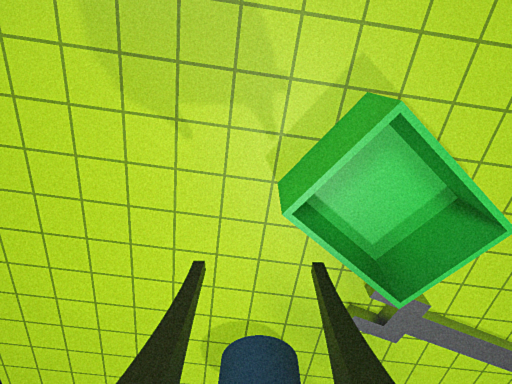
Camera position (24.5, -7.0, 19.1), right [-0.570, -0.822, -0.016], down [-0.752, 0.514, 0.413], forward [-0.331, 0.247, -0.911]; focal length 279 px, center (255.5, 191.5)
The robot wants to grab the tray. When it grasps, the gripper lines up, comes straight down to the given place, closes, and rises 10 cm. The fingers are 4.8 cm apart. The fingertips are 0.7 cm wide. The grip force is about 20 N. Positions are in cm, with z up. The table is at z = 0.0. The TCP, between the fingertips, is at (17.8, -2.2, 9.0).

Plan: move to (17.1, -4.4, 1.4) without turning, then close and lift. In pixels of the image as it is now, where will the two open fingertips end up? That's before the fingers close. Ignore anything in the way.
(255, 185) and (325, 186)

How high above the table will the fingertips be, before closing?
1.4 cm

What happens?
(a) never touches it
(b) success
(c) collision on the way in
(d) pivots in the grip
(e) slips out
b

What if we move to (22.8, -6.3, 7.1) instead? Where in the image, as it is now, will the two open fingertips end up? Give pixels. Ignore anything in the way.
(211, 111) and (327, 112)

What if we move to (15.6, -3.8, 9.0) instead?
(260, 281) and (364, 283)

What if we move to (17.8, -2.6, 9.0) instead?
(212, 261) and (319, 262)

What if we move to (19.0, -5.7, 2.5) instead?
(255, 158) and (333, 159)
